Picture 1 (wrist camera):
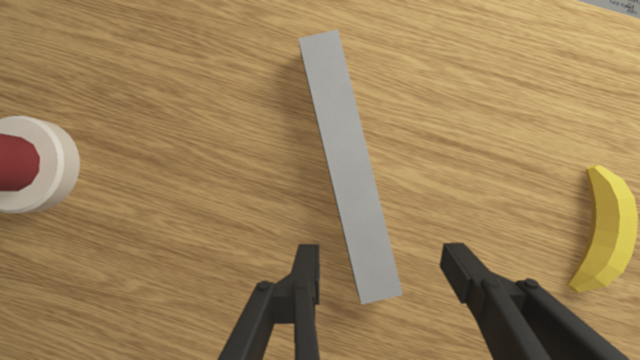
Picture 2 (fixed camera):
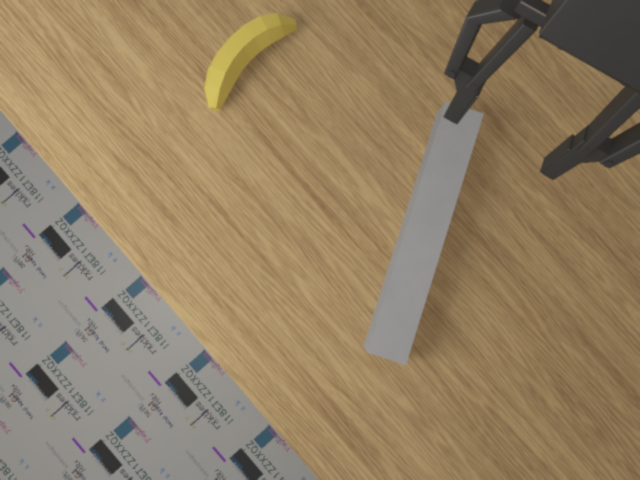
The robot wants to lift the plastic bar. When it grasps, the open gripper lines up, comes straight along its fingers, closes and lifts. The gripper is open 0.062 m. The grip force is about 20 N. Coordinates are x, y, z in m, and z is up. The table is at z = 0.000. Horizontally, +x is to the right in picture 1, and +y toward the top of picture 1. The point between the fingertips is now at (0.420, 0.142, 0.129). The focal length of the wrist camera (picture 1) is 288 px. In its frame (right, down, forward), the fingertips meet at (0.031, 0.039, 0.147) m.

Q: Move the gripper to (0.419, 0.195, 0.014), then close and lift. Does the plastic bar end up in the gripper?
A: Yes.

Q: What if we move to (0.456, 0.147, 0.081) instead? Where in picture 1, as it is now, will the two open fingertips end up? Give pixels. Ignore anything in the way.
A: (374, 233) and (466, 232)

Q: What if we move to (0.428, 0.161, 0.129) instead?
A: (336, 217) and (456, 216)

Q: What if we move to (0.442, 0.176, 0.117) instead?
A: (359, 189) and (470, 188)

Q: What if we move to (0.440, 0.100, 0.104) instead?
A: (355, 318) and (460, 317)

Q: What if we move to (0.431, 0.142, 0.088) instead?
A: (337, 242) and (433, 241)

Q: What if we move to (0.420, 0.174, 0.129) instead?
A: (319, 193) and (439, 191)

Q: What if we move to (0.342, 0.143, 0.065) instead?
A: (215, 235) and (299, 234)

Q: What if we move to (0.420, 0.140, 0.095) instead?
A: (320, 247) and (419, 247)
